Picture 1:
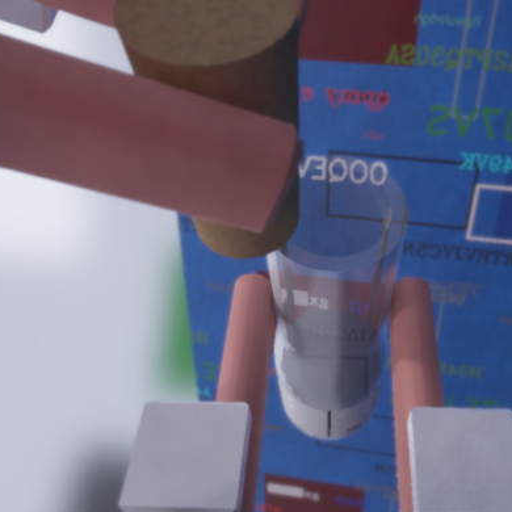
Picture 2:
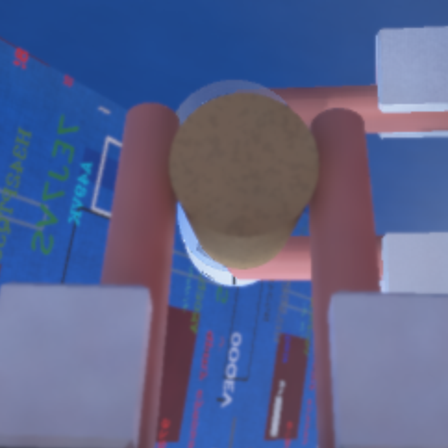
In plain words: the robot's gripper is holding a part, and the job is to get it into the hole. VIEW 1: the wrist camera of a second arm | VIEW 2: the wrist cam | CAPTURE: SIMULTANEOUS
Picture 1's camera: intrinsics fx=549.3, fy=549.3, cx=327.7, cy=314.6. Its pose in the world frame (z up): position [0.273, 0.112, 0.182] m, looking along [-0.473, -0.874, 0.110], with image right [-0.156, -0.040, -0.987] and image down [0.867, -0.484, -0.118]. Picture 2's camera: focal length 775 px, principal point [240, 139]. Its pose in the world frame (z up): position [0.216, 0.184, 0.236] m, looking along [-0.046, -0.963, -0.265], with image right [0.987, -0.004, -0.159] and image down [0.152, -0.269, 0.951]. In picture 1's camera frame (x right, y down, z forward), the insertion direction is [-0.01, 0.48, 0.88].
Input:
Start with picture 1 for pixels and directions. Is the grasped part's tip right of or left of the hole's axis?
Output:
Left
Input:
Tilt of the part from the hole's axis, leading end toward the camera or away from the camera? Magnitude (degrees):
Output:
0 degrees
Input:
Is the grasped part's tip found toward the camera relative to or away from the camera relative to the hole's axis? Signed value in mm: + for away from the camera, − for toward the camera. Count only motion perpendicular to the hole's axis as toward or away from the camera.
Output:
-0.1
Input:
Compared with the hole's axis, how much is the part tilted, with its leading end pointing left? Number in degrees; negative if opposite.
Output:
0
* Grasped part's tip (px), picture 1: [247, 216]
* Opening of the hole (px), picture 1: [334, 209]
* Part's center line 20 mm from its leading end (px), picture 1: [230, 132]
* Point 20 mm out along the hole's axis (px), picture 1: [336, 125]
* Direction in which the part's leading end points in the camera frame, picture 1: [-0.01, 0.48, 0.88]
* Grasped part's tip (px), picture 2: [242, 220]
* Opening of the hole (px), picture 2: [234, 142]
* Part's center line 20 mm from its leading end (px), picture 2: [243, 195]
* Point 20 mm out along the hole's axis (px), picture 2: [233, 107]
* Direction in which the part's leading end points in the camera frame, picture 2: [0.00, 0.31, 0.95]
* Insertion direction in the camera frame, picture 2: [0.00, 0.31, 0.95]
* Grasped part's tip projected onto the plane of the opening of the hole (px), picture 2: [242, 220]
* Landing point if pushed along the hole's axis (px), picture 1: [247, 216]
